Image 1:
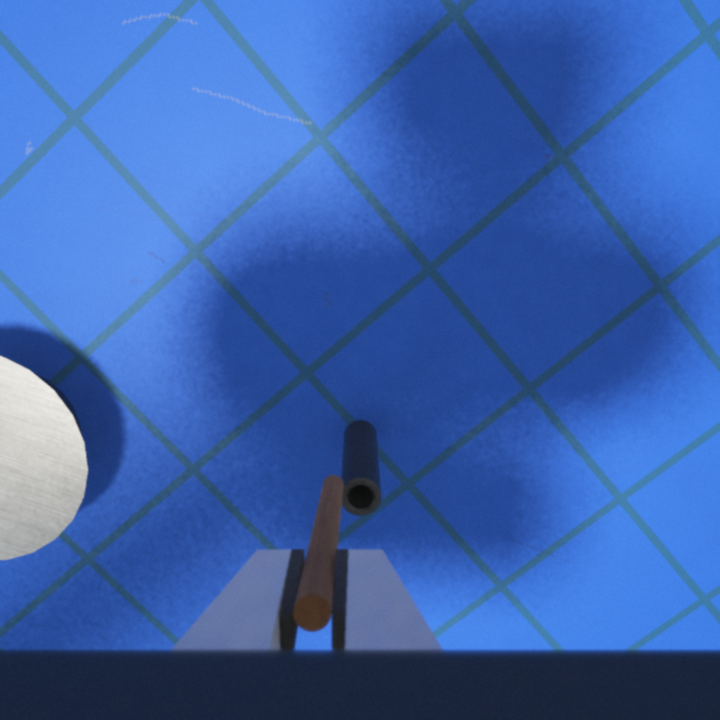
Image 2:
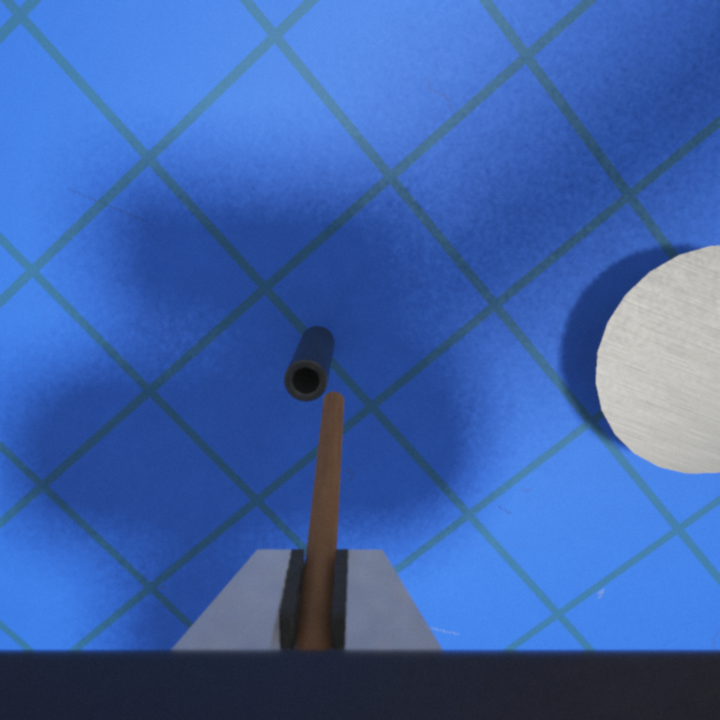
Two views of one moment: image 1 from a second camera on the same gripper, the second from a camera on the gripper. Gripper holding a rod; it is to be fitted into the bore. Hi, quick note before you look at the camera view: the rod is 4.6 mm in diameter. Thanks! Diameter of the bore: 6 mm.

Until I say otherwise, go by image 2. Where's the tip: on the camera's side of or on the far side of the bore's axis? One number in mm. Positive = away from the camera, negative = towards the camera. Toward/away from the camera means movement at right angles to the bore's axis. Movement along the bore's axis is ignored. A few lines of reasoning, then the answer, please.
Image 2: tip at x=333, y=400, bore at x=305, y=381
Image 1: tip at x=333, y=484, bore at x=360, y=498
Let g be the gap along the axis, d the offset away from image 2's camera, and s the offset to the right in image 2
s ≈ 6.9 mm
In image 2 it looks 2.2 mm out along the axis: 0.28 g + 0.96 d - 0.09 s = 2.2
In image 1 it looks -2.9 mm out along the axis: 0.44 g - 0.88 d - 0.2 s = -2.9
Solving: g = 1.5 mm, d = 2.5 mm
Answer: 2.5
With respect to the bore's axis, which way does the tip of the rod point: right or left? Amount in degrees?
Left, 2°
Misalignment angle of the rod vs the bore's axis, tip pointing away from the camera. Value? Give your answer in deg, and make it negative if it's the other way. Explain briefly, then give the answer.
If it were straight, the rod would be seen about 18° from end-on
It's seen about 29° from end-on
Its tail end leans 29 - 18 = 11° away from the camera, so its tip points towards the camera
Answer: -11
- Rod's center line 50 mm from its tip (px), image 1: x=320, y=565
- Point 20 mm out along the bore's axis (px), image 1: x=360, y=543
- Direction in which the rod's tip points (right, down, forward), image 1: [0.00, -0.03, 1.00]
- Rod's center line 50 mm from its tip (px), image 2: x=320, y=566
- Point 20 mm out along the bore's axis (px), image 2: x=296, y=410
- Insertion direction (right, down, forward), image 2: [0.00, -0.23, 0.97]
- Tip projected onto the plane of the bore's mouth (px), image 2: x=334, y=398
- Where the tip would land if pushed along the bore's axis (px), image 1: x=333, y=482
